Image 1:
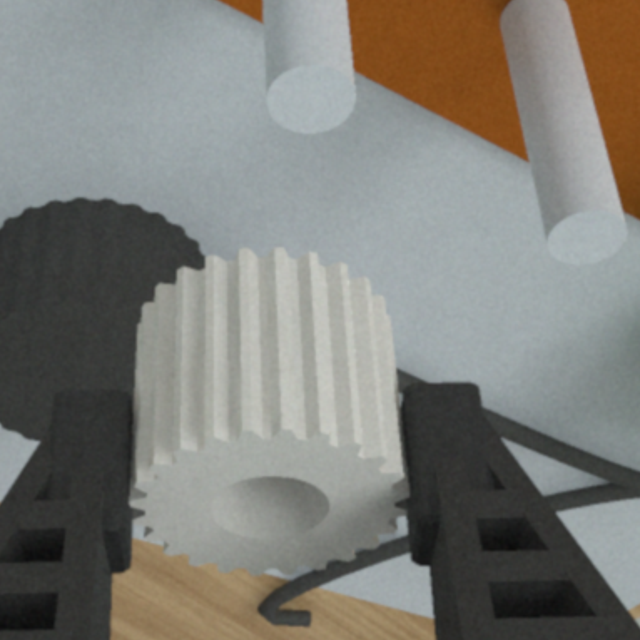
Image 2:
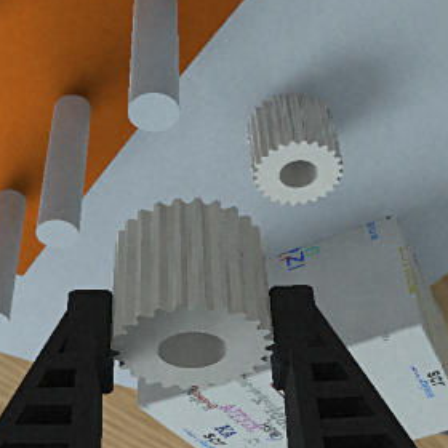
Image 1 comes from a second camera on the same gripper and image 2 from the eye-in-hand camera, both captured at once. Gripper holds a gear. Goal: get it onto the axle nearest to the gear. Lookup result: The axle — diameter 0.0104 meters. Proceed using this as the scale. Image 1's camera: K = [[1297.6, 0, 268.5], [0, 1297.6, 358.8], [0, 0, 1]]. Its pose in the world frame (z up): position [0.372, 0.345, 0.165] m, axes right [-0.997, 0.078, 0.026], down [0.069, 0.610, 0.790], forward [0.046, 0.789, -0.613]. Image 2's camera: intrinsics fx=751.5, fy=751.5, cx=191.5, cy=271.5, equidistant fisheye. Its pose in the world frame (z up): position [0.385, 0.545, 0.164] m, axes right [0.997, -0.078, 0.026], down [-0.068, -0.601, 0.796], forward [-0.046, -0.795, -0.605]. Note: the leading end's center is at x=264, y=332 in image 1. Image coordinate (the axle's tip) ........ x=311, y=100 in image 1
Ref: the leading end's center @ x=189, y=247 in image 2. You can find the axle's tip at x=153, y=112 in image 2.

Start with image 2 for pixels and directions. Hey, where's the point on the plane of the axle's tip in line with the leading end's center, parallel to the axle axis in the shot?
x=185, y=113

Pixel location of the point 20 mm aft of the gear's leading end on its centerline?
x=192, y=348

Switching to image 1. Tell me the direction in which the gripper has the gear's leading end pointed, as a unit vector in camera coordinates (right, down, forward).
[-0.03, -0.79, 0.61]

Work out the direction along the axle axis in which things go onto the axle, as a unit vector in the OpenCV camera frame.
[-0.03, -0.79, 0.61]

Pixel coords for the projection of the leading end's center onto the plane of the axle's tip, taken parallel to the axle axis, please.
x=257, y=99

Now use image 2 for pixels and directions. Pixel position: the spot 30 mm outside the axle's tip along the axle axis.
x=152, y=225

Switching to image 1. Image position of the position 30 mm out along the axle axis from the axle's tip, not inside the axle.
x=324, y=295

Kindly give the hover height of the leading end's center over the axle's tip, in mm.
35.0 mm

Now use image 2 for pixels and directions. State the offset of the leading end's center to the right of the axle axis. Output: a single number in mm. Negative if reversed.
6.3

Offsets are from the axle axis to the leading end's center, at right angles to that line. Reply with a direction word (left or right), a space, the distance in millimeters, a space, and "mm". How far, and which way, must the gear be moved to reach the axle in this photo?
left 6.3 mm

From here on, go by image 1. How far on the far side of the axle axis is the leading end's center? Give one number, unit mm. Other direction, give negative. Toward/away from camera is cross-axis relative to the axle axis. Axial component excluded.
-0.6
